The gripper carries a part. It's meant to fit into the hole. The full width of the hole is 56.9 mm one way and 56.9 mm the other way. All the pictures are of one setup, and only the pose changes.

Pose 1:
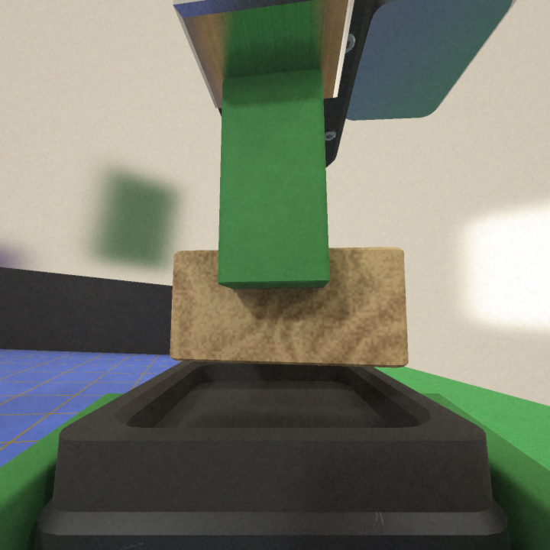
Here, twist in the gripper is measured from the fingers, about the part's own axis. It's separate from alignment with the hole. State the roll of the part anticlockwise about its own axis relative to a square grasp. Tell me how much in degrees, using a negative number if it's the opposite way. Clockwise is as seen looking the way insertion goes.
0
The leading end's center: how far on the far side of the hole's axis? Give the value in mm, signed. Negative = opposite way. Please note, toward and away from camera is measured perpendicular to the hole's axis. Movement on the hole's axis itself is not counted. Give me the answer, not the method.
0.3
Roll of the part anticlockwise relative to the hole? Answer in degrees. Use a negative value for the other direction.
-6
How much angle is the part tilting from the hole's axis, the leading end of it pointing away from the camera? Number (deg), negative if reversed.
3
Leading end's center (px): (288, 343)
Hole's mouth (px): (272, 378)
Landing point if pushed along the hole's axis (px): (288, 377)

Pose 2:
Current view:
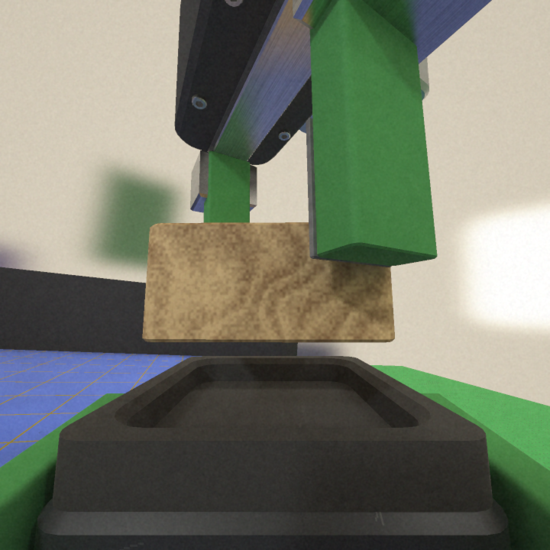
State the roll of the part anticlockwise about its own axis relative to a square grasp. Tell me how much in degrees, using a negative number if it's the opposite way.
-30
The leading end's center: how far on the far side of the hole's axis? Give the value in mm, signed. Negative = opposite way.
-3.2
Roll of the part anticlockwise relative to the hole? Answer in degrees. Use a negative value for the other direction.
-1
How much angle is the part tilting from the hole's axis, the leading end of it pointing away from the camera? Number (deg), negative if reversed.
0
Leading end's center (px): (270, 331)
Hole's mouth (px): (272, 378)
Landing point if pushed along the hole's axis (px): (270, 381)

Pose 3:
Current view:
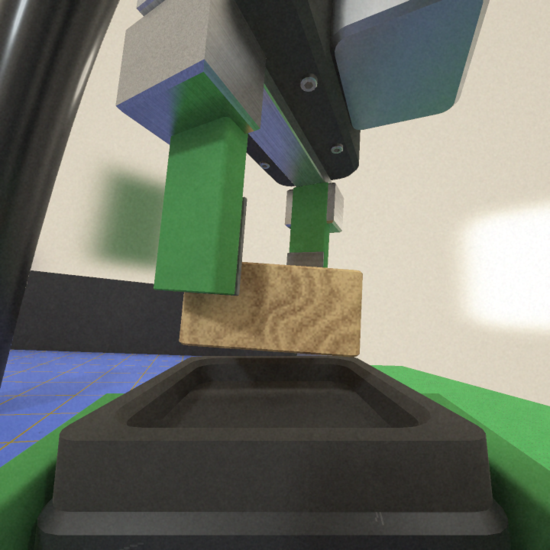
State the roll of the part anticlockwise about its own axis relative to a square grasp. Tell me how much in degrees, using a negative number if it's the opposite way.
29
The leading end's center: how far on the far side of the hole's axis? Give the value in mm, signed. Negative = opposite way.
16.5
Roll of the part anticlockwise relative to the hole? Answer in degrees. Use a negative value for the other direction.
1
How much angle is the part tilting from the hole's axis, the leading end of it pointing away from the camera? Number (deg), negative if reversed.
2
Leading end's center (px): (269, 337)
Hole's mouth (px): (272, 378)
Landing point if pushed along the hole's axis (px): (269, 365)

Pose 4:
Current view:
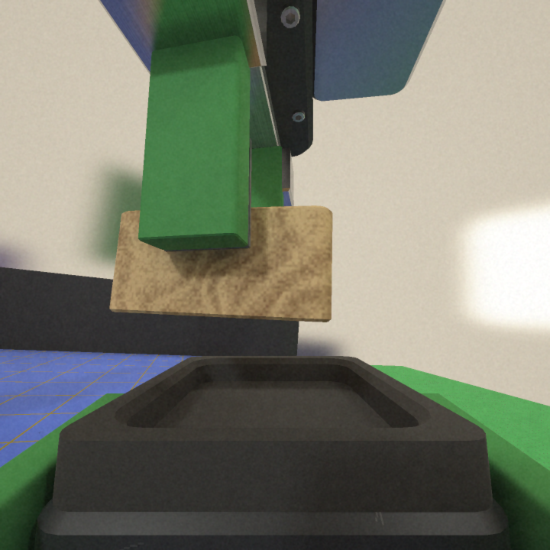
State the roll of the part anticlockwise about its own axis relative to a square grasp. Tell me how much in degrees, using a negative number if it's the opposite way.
0
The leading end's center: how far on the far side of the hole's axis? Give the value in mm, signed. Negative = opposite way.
0.9
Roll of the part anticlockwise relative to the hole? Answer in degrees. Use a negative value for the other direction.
-9
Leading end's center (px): (241, 315)
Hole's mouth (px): (272, 378)
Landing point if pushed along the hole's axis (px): (240, 377)

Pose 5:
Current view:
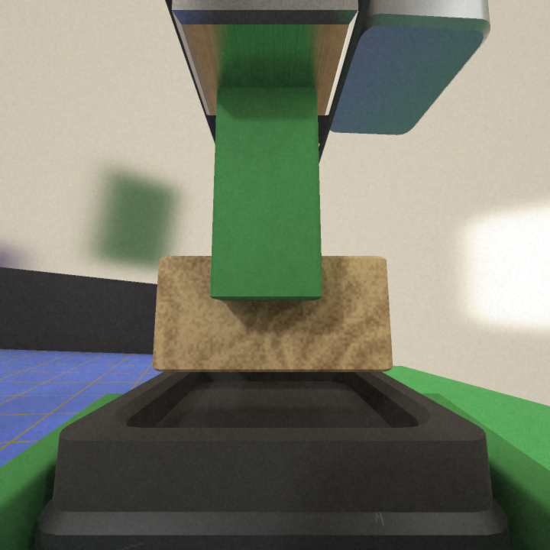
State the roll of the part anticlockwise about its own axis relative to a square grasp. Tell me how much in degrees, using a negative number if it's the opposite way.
0
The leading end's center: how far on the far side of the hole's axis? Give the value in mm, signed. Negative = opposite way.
0.0
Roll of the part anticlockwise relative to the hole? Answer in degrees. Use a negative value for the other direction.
0
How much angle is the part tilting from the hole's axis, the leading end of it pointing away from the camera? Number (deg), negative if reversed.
0
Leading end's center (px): (272, 351)
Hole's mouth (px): (272, 378)
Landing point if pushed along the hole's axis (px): (272, 378)

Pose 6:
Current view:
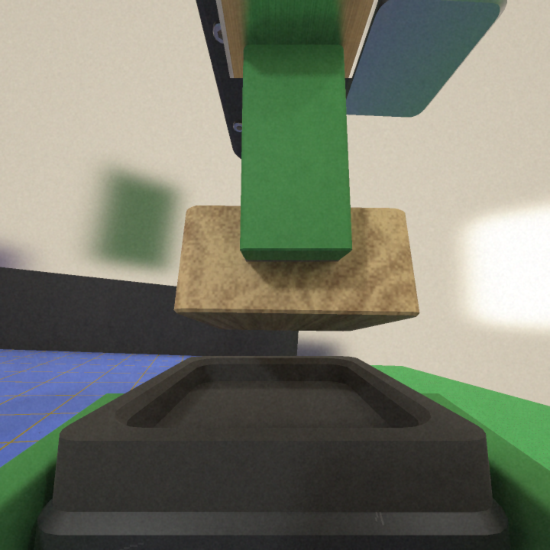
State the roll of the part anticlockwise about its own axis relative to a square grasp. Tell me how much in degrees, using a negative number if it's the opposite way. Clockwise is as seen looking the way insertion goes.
0
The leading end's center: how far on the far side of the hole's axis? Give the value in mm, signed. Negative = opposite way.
-2.6
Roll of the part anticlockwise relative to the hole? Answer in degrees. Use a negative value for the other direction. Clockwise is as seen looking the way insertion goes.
0
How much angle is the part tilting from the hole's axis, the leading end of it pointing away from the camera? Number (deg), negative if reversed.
-8
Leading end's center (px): (289, 324)
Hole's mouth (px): (272, 378)
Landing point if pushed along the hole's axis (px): (289, 380)

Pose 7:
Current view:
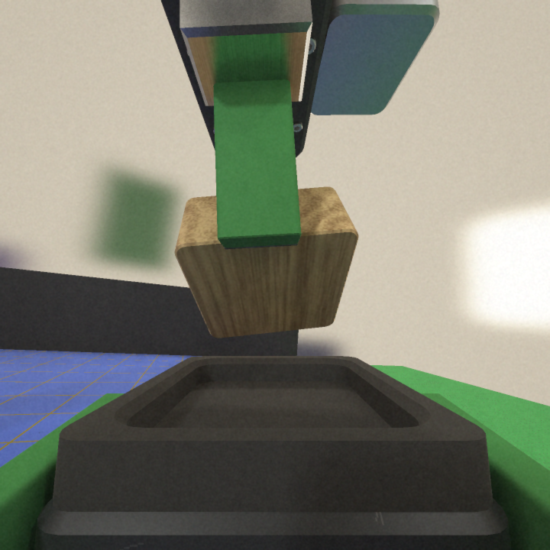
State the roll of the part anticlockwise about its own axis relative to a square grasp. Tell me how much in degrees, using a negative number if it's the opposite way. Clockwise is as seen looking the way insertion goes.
2
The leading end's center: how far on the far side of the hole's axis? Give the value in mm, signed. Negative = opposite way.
7.4
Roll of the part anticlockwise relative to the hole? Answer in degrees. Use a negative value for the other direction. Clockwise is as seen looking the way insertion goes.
0
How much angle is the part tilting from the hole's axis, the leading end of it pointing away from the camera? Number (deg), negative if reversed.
-34
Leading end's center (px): (271, 296)
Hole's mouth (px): (272, 378)
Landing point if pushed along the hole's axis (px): (271, 371)

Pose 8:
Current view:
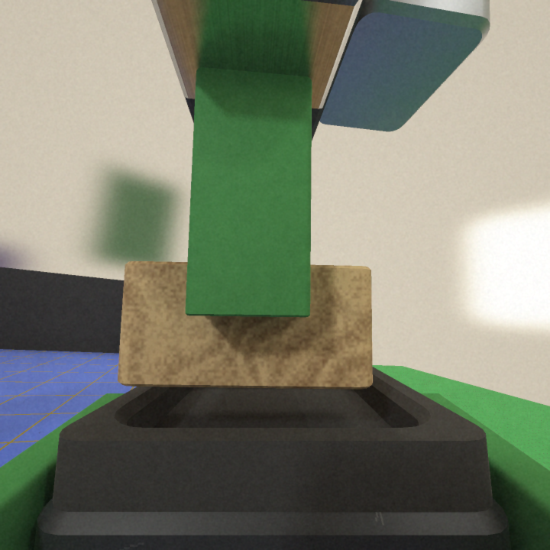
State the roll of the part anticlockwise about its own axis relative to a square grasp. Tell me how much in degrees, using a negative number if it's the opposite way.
-4
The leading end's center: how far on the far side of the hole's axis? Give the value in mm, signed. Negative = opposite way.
-2.3
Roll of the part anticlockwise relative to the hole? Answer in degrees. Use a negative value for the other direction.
1
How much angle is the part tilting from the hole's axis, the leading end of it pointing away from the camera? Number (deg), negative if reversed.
3
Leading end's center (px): (253, 356)
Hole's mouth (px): (272, 378)
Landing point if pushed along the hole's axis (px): (252, 380)
